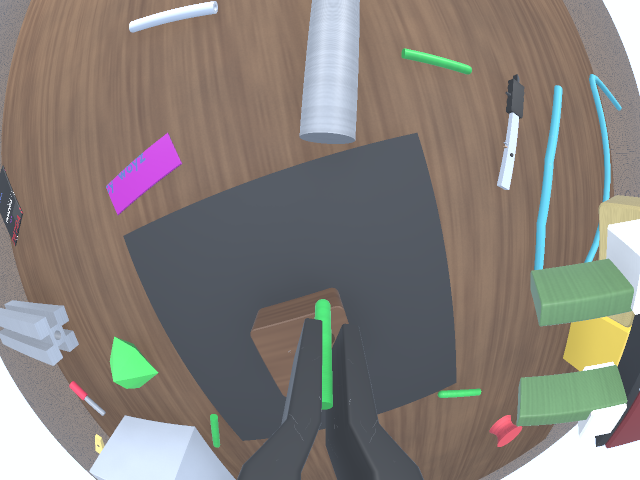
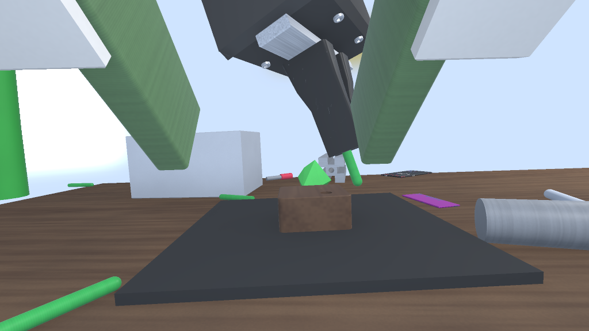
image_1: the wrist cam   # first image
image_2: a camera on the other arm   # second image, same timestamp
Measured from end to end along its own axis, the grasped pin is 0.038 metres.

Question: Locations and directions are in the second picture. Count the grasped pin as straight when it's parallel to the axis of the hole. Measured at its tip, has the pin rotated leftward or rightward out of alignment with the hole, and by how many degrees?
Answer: Rightward, 18°
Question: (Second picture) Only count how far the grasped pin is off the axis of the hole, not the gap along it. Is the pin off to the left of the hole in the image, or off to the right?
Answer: It's off to the right.
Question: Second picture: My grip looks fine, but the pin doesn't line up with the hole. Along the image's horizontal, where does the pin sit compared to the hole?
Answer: To the right of it.
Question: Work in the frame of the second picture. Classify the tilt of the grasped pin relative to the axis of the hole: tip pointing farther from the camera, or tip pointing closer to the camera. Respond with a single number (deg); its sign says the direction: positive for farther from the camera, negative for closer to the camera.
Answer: -6
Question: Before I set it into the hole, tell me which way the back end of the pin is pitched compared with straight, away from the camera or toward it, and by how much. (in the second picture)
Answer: Away from the camera by 6°
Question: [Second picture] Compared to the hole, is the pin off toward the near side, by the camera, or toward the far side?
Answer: Toward the near side, 0.6 mm.
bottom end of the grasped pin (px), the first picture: (322, 301)
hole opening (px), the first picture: (326, 338)
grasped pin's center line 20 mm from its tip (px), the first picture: (322, 349)
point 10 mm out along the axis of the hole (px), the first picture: (328, 354)
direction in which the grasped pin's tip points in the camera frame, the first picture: [0.01, -0.50, 0.87]
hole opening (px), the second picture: (326, 192)
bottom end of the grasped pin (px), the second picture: (359, 185)
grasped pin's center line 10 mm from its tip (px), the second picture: (352, 168)
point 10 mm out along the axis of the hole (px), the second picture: (325, 174)
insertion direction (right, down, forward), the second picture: [0.04, 0.99, 0.09]
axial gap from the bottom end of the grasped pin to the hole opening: 3.6 mm
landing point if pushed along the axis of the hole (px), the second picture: (359, 192)
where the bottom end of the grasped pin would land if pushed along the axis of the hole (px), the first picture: (322, 297)
